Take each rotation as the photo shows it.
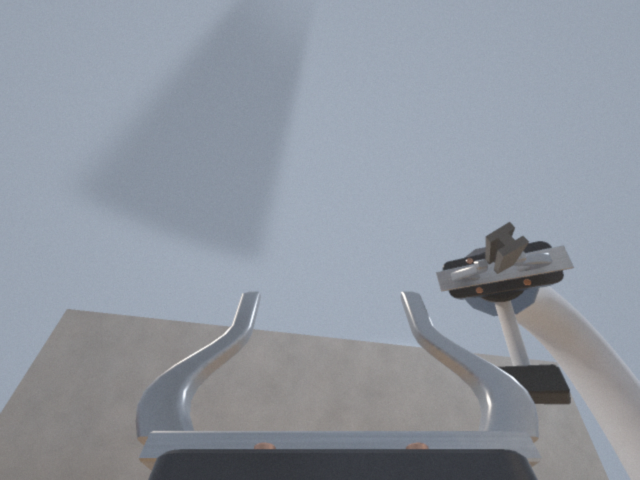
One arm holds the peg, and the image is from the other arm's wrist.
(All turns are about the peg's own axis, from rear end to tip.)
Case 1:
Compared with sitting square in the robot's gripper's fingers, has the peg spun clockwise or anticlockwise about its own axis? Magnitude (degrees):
20 degrees anticlockwise

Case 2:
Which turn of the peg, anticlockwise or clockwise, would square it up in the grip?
Clockwise

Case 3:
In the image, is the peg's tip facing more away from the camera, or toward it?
Toward
